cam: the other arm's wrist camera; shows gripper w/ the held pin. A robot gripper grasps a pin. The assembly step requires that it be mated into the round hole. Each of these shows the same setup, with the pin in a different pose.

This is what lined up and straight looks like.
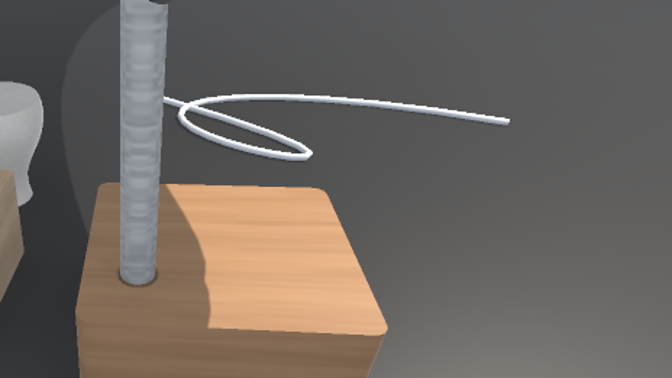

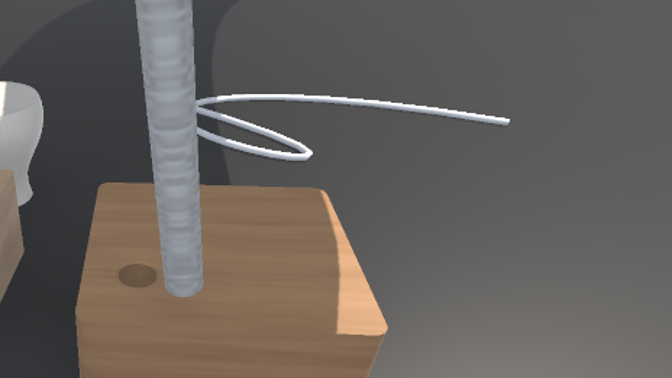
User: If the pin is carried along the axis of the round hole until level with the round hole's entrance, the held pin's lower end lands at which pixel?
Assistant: (181,304)
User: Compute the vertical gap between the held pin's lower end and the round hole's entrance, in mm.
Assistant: 5.9

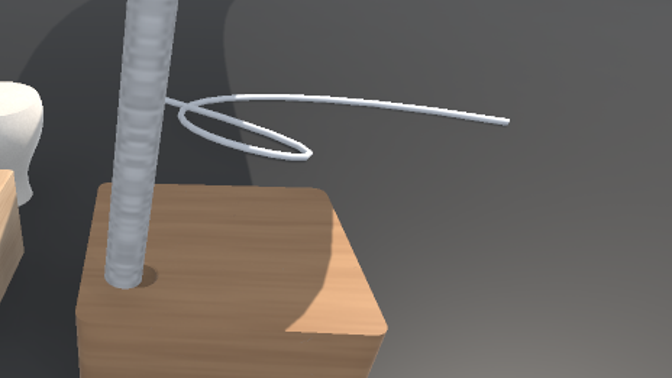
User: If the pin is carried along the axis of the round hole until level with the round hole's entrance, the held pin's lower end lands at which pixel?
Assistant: (123,298)
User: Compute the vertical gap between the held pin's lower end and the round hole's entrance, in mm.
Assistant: 5.9

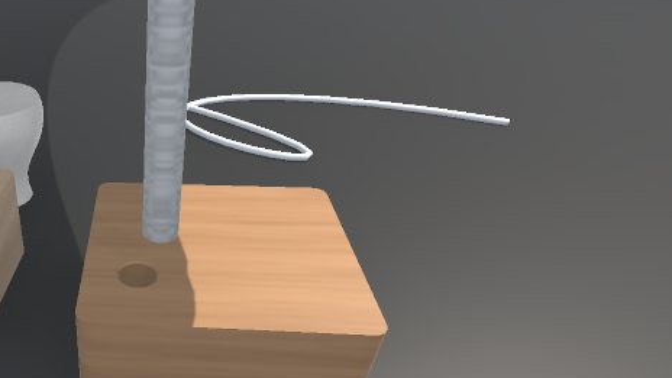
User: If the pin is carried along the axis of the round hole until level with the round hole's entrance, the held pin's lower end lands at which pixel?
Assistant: (158,268)
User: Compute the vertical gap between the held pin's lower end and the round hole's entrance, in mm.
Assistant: 10.1

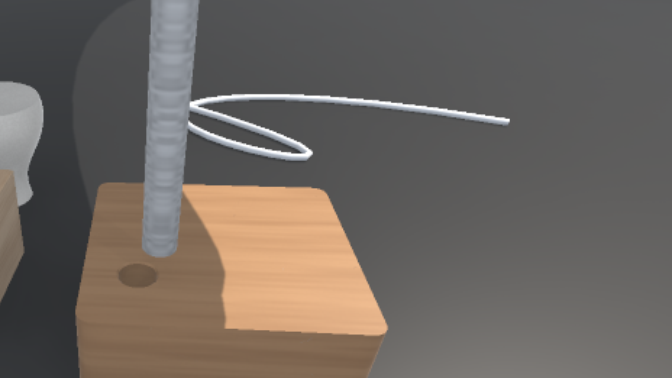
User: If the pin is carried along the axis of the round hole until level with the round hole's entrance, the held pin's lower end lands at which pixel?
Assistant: (158,268)
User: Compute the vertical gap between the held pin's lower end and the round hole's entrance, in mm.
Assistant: 6.2

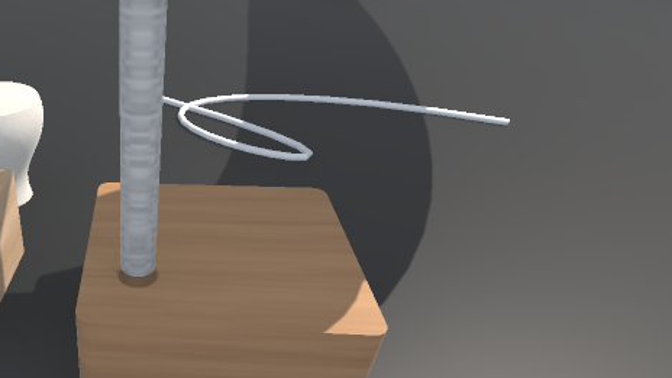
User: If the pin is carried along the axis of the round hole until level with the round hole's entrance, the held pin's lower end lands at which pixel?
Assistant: (137,274)
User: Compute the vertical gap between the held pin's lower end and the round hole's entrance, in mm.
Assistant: 2.4
